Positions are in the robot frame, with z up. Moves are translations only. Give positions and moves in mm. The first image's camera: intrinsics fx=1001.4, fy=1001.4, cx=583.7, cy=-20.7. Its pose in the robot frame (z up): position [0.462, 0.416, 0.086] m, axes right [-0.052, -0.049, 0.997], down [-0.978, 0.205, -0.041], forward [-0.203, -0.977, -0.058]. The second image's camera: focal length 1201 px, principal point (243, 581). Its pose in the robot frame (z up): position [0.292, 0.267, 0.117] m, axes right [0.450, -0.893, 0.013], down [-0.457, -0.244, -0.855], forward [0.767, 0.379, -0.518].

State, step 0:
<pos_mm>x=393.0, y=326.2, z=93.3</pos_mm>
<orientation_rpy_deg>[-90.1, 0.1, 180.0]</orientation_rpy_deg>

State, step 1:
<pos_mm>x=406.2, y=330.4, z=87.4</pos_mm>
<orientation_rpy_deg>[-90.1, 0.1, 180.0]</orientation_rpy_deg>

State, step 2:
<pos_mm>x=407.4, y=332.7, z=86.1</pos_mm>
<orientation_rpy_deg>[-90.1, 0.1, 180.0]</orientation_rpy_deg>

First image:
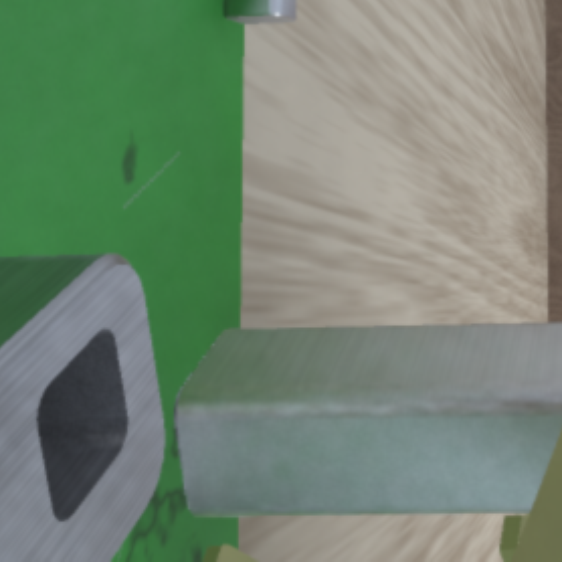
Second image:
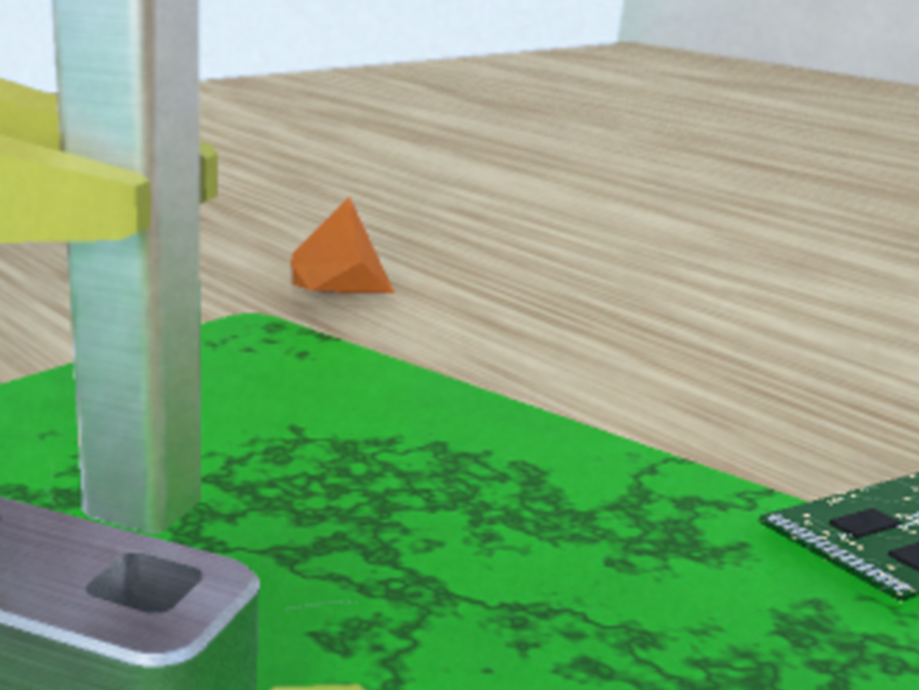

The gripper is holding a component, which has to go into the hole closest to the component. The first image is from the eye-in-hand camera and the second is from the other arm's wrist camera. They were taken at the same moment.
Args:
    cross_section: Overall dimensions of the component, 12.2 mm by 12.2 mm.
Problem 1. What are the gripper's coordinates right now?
x=407.4, y=332.7, z=86.1
